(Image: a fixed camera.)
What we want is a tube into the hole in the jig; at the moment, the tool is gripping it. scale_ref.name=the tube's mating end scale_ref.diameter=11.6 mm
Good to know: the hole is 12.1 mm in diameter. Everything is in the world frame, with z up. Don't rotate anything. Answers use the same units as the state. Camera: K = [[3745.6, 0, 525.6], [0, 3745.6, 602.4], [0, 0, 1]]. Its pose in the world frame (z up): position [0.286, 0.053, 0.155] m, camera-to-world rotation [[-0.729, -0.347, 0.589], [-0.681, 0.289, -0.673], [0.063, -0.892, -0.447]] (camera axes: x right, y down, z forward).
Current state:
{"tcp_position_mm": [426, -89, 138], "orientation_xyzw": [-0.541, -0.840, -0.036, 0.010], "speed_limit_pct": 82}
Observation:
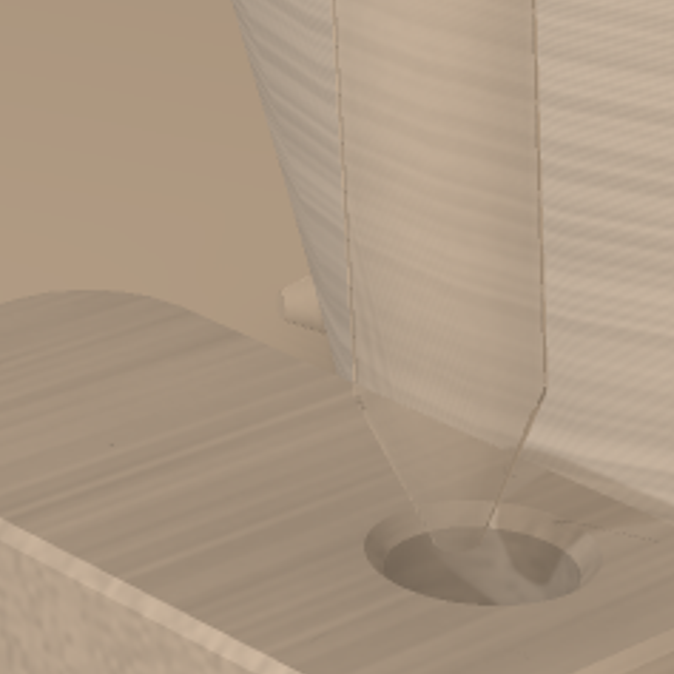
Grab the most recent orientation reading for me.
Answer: [-0.541, -0.840, -0.036, 0.010]
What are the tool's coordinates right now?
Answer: [426, -89, 138]
